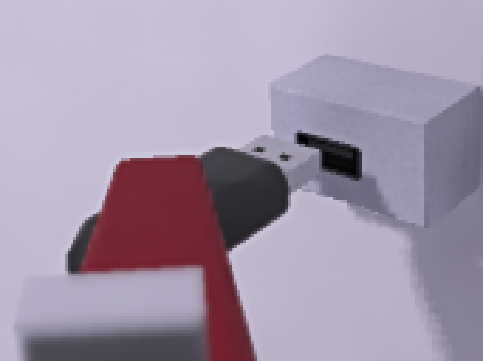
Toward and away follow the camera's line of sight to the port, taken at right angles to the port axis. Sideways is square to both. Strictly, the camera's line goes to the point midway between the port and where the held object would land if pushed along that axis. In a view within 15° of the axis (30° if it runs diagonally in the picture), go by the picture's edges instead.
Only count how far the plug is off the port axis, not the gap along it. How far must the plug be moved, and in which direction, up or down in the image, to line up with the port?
3 mm down
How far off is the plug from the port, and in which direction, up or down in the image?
3 mm up
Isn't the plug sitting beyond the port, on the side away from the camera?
No
